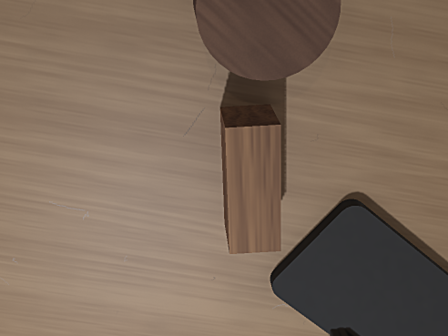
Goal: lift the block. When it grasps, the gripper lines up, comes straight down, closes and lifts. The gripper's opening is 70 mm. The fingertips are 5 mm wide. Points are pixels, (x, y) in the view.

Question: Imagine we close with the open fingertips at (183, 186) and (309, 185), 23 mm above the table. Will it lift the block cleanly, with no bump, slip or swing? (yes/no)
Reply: yes
